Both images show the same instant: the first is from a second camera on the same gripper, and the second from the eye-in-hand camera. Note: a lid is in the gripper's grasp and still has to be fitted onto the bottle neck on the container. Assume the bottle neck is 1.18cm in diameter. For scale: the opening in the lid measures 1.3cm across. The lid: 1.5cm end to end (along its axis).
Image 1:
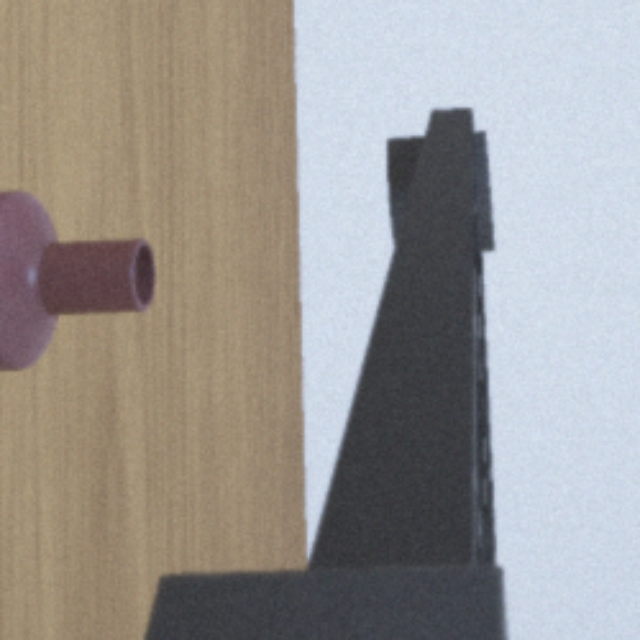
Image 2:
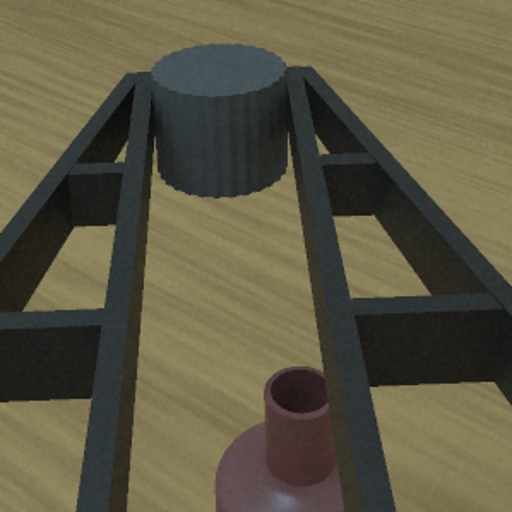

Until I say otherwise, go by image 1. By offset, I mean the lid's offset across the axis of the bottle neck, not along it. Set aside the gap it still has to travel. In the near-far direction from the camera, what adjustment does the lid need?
Move it farther from the camera.
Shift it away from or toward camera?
Away
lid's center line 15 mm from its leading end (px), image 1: (489, 190)
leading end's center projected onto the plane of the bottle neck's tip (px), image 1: (133, 209)
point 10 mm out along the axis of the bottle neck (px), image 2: (300, 342)
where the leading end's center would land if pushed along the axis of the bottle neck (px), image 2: (230, 380)
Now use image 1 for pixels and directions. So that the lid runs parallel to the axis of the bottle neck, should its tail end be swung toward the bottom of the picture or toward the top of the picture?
down
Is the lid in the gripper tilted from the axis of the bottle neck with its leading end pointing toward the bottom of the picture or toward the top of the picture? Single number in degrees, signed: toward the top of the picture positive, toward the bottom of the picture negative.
-2
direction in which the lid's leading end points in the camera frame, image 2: [0.03, 0.92, 0.40]
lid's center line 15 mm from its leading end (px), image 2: (218, 69)
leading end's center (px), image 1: (392, 198)
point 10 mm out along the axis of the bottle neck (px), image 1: (206, 272)
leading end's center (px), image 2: (222, 165)
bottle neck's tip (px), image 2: (300, 390)
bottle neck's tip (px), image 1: (144, 275)
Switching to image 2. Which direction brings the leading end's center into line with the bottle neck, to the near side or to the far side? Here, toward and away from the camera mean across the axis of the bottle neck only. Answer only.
near side
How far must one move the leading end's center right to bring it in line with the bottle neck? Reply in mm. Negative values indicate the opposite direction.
11.3
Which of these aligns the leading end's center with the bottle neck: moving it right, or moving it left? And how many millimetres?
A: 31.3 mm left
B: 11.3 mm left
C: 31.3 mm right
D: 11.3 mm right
D
